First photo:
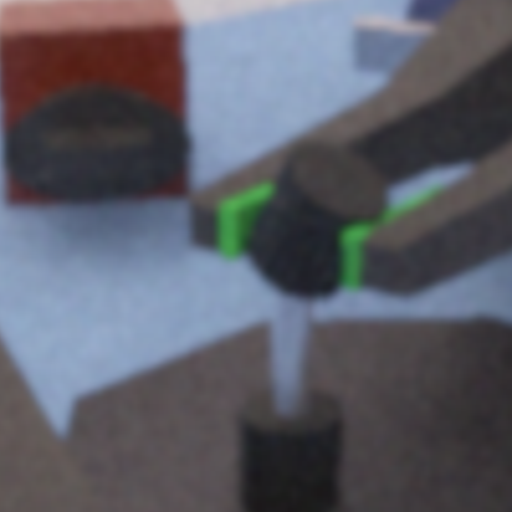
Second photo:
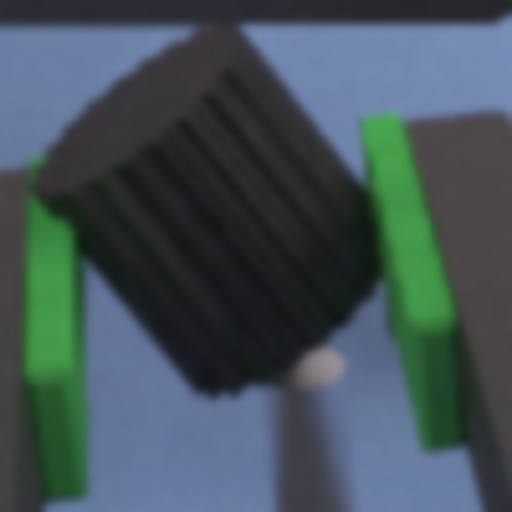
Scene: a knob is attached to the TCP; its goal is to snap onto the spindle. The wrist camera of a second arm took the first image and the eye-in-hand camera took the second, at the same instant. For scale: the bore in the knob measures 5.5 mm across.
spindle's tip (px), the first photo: (293, 288)
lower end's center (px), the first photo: (293, 262)
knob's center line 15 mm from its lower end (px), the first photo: (339, 181)
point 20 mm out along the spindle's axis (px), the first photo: (293, 148)
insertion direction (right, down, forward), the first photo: [0.08, 0.96, 0.28]
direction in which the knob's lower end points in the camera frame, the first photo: [-0.24, 0.74, 0.63]
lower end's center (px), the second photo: (294, 308)
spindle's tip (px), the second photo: (301, 369)
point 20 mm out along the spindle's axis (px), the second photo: (267, 51)
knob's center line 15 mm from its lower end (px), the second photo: (140, 114)
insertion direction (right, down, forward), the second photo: [0.09, 0.95, 0.30]
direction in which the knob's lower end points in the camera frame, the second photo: [0.57, 0.78, 0.26]
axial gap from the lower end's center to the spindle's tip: 3.9 mm
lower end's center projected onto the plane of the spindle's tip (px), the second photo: (301, 369)
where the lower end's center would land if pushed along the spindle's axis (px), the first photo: (293, 288)

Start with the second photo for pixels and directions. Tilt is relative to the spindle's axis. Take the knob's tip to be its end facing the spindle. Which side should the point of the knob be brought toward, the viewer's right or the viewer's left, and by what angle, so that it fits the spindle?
The viewer's left, 29.9°
